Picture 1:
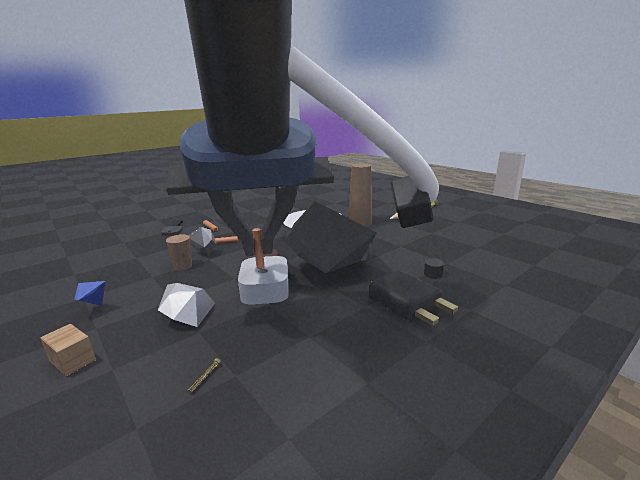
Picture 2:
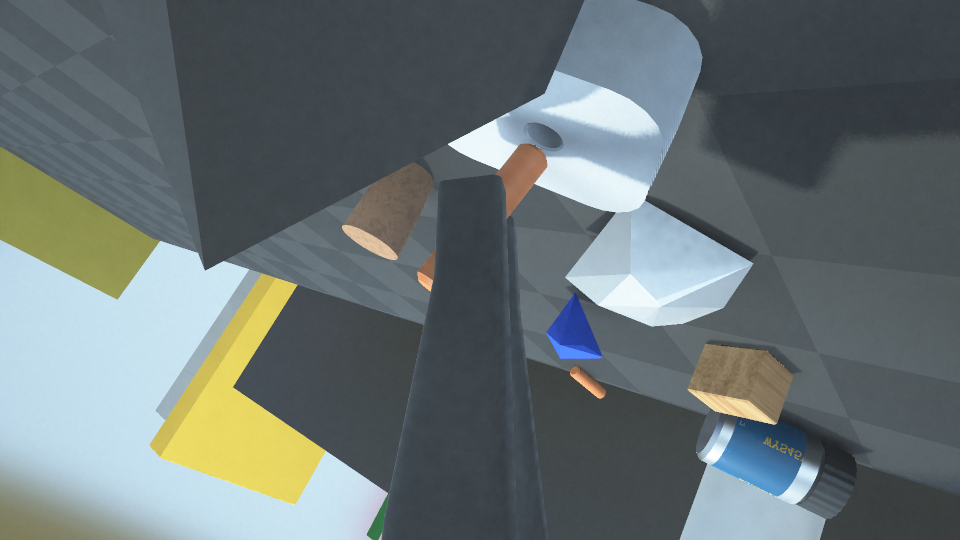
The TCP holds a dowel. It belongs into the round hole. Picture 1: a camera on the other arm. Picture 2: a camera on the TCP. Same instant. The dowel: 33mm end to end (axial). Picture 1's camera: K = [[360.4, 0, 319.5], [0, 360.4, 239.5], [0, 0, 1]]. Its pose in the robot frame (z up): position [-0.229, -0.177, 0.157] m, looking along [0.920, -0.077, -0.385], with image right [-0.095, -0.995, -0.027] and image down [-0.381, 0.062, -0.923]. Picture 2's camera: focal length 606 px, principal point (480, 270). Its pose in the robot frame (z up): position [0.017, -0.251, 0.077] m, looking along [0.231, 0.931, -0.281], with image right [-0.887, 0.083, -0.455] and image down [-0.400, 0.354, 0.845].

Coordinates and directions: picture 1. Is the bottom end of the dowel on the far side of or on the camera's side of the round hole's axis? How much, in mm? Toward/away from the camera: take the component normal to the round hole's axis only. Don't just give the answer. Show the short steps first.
Picture 1: tip at (260, 268), round hole at (263, 270)
Picture 2: tip at (536, 152), round hole at (543, 137)
Let g be the gap along the axis, d the offset away from picture 1's camera, and s the offset to the right in picture 1
s ≈ -1.7 mm
In picture 1 it looks 2.5 mm out along the axis: 0.89 g + 0.45 d = 2.5
In picture 2 it looks 0.2 mm across the axis (right is positive): -0.94 d - 0.35 s = 0.2
Solving: g = 2.6 mm, d = 0.4 mm
Answer: Far side, 0.4 mm
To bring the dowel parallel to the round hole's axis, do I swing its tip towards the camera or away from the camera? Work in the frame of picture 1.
Away
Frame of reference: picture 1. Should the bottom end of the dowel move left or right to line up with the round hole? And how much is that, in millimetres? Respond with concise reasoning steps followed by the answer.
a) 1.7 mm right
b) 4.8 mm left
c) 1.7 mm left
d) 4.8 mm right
Tip at (260, 268), round hole at (263, 270)
Gap along the axis ≈ 2.6 mm
Pushed straight in, it lands at (261, 270)
Its miss has a component of 2.0 px left
Scale that way ≈ 1.21 px/mm
Offset = 2.0 / 1.21 = 1.7 mm
Answer: a
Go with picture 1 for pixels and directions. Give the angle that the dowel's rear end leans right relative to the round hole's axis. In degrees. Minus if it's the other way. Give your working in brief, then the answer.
Tip at (260, 268)
30 mm back along its center line: (256, 233)
If it were straight, that would be at (257, 234)
The difference has a component of 0.5 px left
At about 1.25 px/mm, that's 0.5 / 1.25 = 0.4 mm
Its rear end leans asin(0.4 / 30) = 1° that way, so its tip points right
Answer: -1
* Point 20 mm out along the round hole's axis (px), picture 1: (260, 249)
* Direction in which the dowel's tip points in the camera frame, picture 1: [0.07, 0.97, 0.22]
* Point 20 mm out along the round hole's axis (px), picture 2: (496, 223)
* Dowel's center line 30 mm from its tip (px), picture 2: (440, 273)
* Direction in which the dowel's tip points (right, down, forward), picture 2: [0.60, -0.77, 0.21]
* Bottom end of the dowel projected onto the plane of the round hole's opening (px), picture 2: (541, 141)
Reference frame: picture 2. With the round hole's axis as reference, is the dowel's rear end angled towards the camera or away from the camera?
Away
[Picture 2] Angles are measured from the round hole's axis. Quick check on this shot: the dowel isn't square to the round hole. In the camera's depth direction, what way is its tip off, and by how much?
Toward the camera, 4°
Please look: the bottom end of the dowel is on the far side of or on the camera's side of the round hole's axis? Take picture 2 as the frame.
Far side
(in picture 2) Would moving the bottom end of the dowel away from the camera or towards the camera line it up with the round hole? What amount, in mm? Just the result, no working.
Towards, 1.7 mm
